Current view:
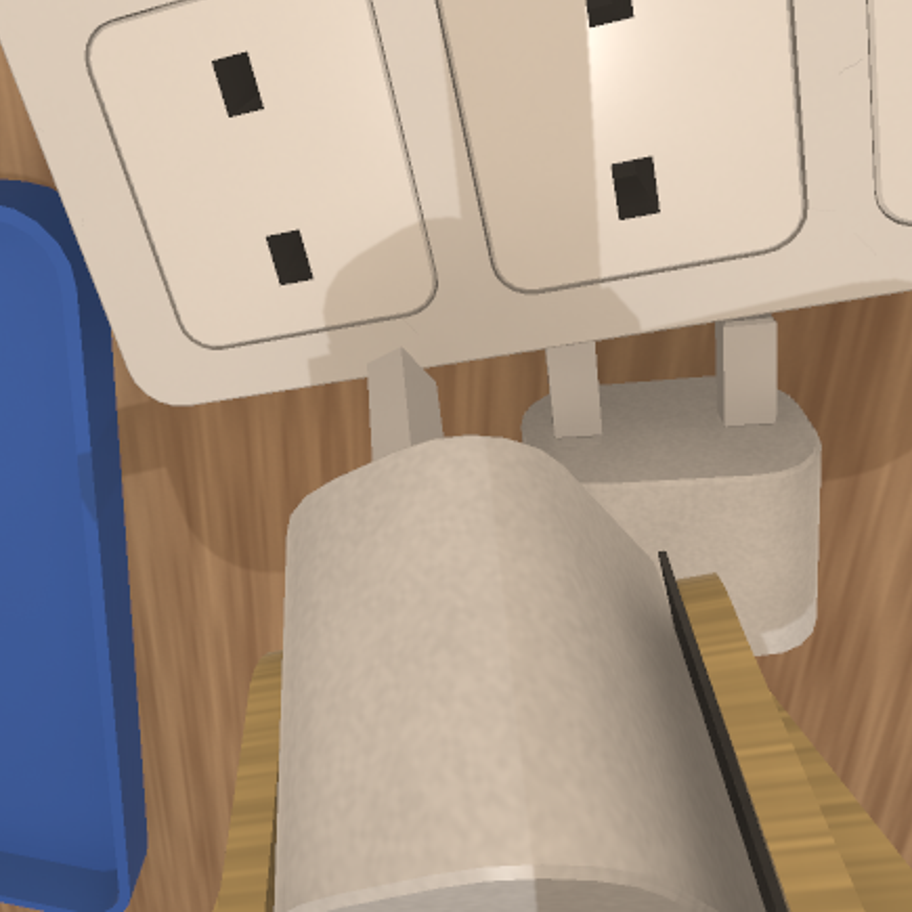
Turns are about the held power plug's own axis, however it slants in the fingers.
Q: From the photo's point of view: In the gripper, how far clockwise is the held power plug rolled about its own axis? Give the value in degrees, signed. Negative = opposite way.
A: -16
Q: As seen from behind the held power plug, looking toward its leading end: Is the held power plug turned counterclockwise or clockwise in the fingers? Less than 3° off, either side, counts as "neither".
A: counterclockwise
